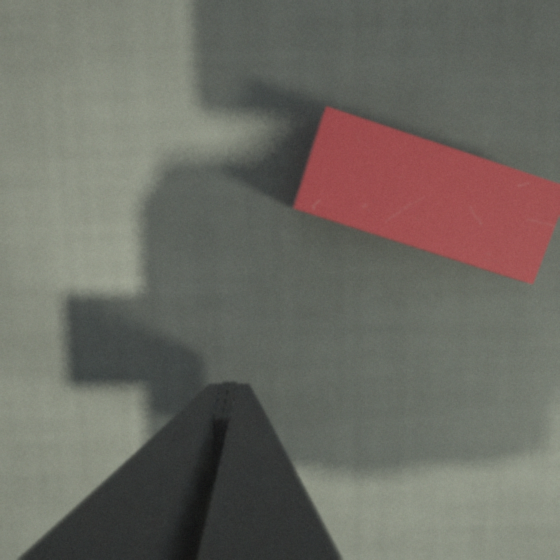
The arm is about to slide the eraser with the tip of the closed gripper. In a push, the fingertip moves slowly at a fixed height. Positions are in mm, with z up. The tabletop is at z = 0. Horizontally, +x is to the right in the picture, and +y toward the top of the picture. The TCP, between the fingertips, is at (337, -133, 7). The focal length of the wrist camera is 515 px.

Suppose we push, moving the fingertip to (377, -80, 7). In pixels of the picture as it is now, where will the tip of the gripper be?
(398, 193)

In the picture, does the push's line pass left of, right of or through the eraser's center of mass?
Left of it

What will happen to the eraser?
It slides, and turns clockwise by about 25° (seen from above).

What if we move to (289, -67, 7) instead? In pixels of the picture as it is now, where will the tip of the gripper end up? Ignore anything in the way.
(11, 135)

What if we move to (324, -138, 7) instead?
(176, 433)

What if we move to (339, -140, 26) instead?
(233, 480)

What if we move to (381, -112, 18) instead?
(424, 336)
